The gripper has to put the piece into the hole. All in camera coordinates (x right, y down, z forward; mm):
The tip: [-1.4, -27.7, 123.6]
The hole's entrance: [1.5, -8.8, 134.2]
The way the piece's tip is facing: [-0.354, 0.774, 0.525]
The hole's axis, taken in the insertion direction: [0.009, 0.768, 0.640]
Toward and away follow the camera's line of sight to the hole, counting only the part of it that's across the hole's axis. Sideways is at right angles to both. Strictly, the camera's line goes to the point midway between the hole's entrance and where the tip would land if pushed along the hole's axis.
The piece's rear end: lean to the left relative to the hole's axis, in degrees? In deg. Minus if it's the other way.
-21
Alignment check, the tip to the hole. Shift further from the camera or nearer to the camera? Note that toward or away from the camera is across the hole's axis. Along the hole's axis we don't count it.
nearer
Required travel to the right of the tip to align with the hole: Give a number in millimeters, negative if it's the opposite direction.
2.7
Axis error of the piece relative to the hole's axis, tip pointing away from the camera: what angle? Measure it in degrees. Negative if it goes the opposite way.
-6
